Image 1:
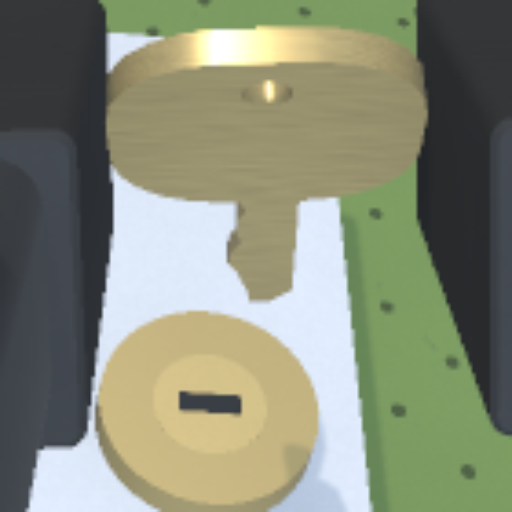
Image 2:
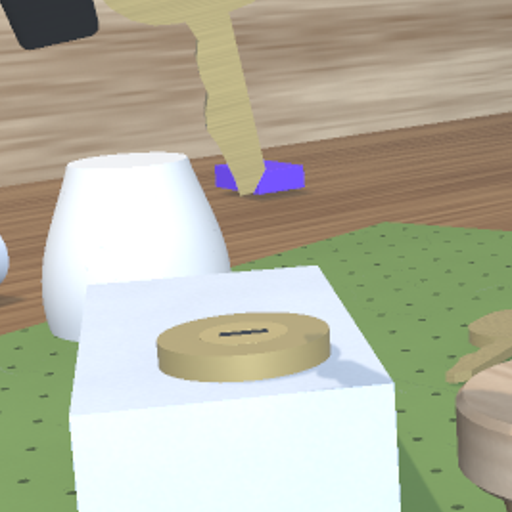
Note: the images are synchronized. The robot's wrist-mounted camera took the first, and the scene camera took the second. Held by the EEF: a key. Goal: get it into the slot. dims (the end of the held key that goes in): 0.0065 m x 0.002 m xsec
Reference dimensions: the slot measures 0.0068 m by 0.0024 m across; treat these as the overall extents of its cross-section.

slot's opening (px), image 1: (209, 403)
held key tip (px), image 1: (258, 292)
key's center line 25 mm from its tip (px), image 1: (262, 191)
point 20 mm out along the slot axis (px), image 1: (241, 289)
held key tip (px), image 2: (246, 191)
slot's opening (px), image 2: (243, 332)
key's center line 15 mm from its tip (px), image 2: (222, 92)
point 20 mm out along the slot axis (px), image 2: (233, 193)
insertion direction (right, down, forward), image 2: [0.05, 0.98, 0.19]
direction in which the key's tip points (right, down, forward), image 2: [0.15, 0.86, 0.49]
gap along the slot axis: 20.2 mm
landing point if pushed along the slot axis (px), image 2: (256, 332)
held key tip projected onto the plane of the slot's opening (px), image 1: (225, 407)
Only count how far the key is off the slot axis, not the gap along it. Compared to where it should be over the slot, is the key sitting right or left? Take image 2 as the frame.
right
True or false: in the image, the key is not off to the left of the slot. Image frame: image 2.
True
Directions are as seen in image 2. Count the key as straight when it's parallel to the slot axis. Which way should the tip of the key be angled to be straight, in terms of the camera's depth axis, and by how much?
Toward the camera, 18°
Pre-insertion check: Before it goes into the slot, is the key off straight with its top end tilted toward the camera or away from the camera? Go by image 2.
Its top end is tilted 18° toward the camera.
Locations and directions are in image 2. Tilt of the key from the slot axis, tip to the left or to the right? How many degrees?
9° right
